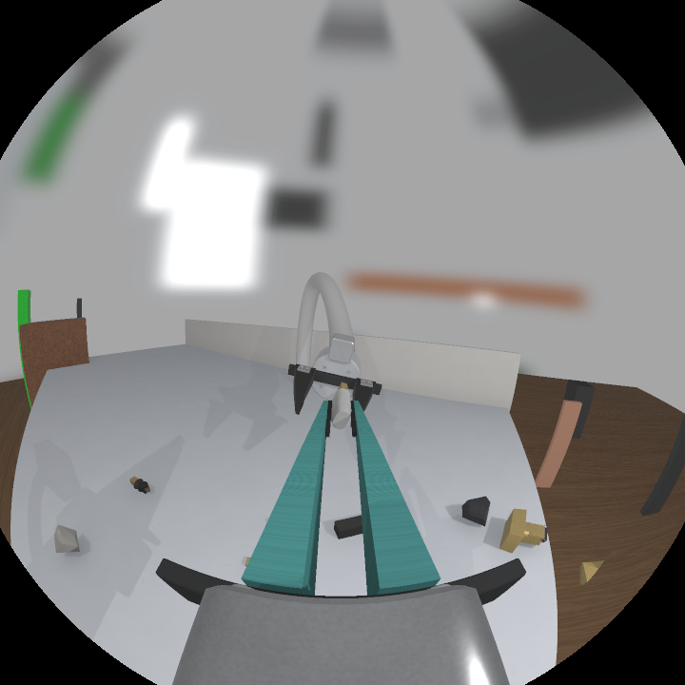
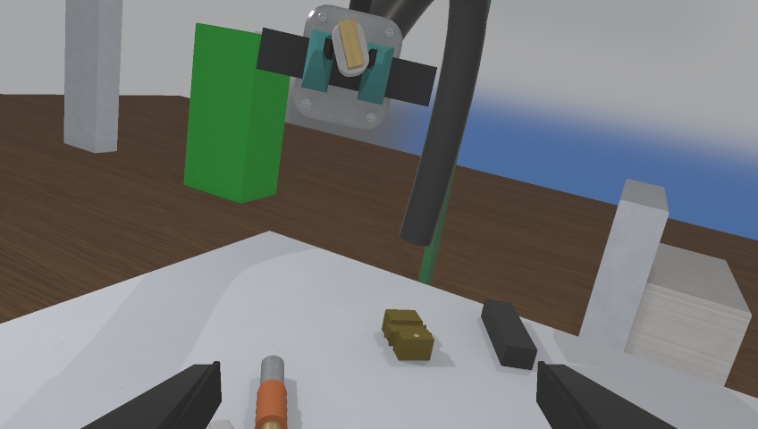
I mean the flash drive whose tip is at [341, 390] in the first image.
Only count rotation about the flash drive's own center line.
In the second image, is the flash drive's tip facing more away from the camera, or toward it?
toward
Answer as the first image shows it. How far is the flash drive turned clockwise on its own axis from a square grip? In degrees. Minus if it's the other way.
25
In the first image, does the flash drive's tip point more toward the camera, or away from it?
away
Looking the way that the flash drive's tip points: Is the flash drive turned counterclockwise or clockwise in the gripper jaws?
clockwise
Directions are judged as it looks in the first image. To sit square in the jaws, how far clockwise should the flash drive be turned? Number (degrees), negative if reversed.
-25
